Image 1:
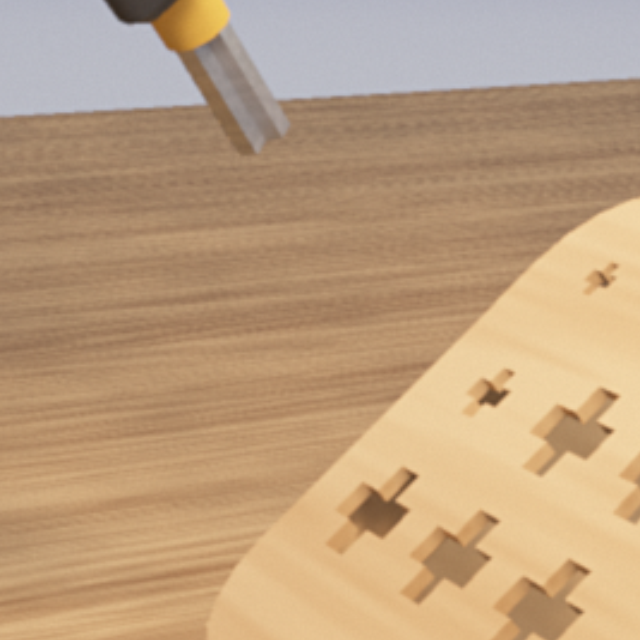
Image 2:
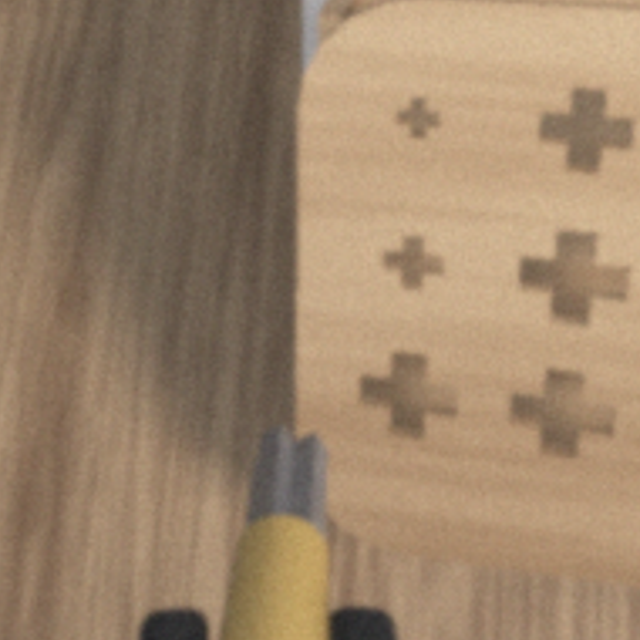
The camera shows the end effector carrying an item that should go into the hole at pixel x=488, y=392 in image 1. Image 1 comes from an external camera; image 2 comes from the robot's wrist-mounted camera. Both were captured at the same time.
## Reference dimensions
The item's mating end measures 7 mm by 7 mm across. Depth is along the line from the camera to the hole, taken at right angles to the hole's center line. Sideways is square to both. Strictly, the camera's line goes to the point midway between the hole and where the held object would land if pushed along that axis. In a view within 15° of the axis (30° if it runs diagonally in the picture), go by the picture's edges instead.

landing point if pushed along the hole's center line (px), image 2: (353, 257)
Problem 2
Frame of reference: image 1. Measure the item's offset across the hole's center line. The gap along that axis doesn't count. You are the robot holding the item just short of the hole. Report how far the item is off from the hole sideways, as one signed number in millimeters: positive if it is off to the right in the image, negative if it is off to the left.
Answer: -1.8 mm
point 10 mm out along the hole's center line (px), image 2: (402, 304)
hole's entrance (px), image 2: (412, 262)
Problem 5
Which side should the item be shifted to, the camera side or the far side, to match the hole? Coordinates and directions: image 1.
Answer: The camera side, 7.1 mm.
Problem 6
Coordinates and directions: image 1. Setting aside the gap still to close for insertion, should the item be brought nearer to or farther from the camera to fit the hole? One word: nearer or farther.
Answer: nearer
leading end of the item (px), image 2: (290, 455)
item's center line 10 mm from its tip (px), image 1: (220, 67)
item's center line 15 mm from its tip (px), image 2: (282, 552)
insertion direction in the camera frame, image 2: [0.21, -0.35, 0.91]
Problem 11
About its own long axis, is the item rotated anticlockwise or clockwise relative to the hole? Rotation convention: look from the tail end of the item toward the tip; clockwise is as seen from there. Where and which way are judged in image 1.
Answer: anticlockwise
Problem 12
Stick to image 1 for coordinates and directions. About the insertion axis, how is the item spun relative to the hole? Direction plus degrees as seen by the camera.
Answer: CCW 32°
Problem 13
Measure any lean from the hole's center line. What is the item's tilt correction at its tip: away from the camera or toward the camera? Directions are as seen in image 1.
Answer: The tip needs 7° toward the camera.
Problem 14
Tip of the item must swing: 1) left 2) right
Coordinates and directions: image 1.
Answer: 2
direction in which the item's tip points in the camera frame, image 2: [0.06, -0.27, 0.96]
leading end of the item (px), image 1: (261, 135)
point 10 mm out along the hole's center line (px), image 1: (440, 332)
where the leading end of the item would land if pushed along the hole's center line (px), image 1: (458, 379)
